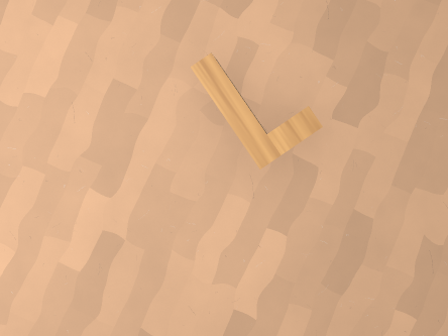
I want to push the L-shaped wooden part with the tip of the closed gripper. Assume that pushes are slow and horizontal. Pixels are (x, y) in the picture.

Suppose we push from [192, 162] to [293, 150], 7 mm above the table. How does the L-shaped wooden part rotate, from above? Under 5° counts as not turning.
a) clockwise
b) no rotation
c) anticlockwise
c

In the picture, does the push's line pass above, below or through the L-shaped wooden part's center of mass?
Below it
